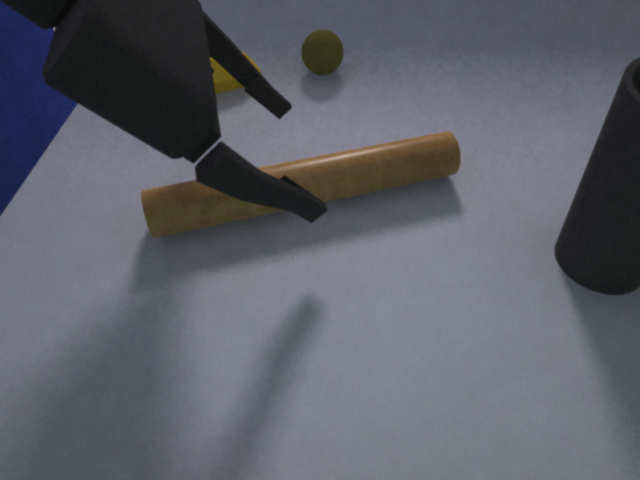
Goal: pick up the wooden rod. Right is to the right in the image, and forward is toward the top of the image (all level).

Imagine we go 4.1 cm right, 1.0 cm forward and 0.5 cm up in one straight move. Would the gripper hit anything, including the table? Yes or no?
No
